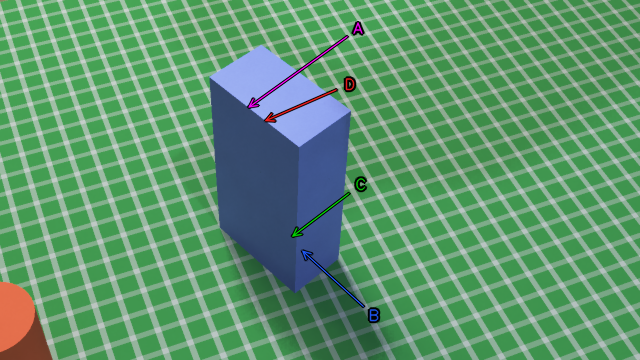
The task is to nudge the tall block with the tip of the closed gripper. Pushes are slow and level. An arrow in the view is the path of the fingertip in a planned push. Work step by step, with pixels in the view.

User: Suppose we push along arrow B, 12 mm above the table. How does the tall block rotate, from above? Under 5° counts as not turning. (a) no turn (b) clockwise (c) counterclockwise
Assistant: Center of mass: [278, 174]
Path: [363, 306] to [302, 251]
The line of the push goes through the center of mass.
That leaves almost no lever to turn it.
Answer: a
